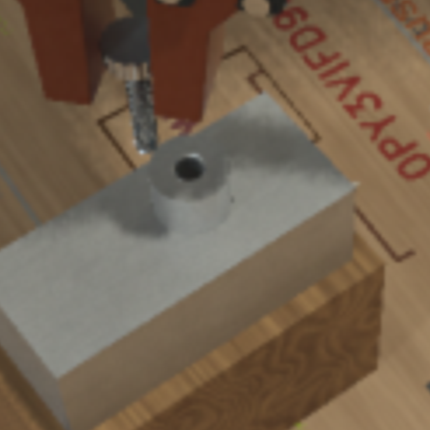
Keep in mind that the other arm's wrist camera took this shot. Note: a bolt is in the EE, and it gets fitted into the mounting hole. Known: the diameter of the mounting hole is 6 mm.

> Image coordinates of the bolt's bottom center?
[147, 145]

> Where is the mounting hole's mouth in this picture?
[189, 167]

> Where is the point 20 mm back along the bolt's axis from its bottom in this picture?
[138, 83]

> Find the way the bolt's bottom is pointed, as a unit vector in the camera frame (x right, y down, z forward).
[-0.02, 0.50, 0.86]

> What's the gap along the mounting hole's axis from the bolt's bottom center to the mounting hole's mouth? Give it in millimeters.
10 mm

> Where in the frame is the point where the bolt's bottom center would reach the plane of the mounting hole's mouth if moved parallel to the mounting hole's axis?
[151, 173]

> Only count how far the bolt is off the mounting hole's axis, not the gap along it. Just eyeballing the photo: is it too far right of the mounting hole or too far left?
It's too far left.

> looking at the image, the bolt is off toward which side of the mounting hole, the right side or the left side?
the left side

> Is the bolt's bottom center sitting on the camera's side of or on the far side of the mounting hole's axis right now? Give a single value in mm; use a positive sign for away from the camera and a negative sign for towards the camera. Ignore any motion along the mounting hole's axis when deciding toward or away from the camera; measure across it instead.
0

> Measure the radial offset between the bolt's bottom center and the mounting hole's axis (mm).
8
